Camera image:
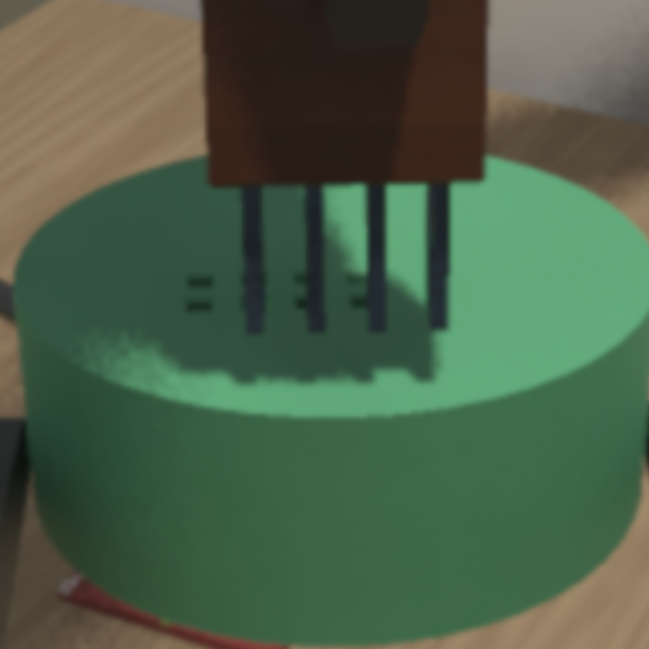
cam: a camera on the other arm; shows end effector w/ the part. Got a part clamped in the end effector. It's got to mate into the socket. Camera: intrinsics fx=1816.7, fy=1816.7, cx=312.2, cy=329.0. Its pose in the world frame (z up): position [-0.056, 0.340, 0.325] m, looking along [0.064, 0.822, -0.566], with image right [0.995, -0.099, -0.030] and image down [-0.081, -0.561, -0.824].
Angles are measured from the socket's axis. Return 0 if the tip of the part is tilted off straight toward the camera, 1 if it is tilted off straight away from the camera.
0

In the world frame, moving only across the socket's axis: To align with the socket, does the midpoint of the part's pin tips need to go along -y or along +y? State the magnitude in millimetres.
+y, 11.4 mm

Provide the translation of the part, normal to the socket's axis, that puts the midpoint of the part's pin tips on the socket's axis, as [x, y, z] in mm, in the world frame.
[-3.0, 11.4, -1.4]

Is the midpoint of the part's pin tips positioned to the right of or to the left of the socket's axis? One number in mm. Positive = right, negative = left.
3.9

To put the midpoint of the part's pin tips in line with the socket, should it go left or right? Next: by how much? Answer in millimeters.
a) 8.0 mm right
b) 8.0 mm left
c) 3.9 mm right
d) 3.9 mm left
d

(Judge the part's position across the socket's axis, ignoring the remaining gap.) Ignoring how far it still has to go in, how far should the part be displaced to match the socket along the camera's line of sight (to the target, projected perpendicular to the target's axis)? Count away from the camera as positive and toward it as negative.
+11.1 mm

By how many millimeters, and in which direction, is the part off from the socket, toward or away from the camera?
11.1 mm toward the camera

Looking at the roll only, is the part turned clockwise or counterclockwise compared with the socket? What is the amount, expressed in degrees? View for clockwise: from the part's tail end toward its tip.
Clockwise, 1°

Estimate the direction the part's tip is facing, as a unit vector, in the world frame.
[-0.04, -0.23, -0.97]
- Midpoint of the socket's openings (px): (281, 290)
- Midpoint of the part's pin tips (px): (346, 318)
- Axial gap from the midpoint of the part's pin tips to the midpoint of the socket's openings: 3.5 mm
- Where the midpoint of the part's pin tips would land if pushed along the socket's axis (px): (346, 372)
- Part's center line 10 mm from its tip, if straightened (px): (345, 157)
